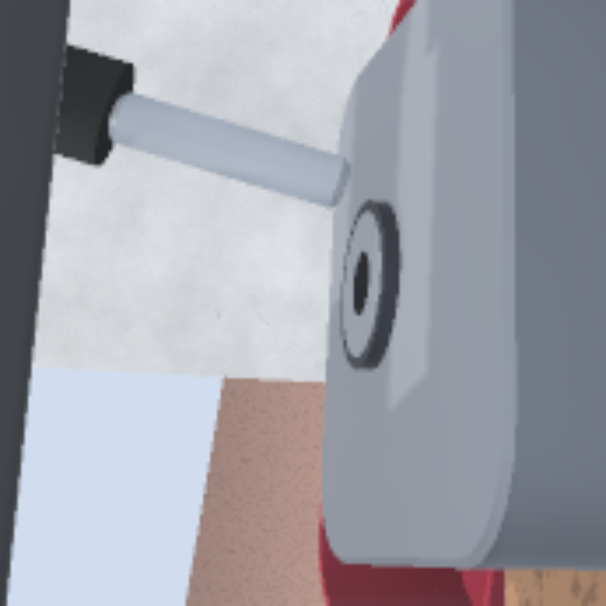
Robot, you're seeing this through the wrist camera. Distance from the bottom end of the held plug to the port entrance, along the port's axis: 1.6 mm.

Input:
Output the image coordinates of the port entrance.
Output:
(361, 283)
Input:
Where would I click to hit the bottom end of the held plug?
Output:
(345, 185)
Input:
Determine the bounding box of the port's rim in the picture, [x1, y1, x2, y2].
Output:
[353, 251, 370, 315]
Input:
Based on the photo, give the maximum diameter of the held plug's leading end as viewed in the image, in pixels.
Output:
37 px
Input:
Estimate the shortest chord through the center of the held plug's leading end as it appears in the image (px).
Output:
1 px
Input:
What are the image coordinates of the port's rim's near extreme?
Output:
(369, 285)
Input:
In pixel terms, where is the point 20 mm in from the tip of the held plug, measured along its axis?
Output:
(89, 107)
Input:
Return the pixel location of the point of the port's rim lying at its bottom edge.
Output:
(358, 315)
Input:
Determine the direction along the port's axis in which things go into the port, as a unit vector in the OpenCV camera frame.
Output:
[0.95, 0.13, 0.29]
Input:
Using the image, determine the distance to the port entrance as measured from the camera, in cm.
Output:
9.7 cm
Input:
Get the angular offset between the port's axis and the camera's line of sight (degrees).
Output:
76°
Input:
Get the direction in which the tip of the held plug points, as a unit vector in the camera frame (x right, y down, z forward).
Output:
[0.96, 0.29, 0.02]
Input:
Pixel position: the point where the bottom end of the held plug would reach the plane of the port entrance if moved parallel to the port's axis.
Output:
(366, 187)
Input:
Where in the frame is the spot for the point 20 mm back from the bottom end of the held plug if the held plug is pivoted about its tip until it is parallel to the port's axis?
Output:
(70, 157)
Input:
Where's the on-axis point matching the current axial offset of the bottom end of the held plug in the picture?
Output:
(340, 281)
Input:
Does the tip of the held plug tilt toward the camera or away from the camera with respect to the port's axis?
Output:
Toward
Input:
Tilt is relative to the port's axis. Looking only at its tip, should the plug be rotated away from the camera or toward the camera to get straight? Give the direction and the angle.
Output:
Away from the camera, 14°
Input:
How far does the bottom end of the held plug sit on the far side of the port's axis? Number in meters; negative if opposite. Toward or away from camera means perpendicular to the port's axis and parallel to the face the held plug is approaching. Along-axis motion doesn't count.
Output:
0.0012
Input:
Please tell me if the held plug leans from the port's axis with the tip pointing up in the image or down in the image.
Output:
Down
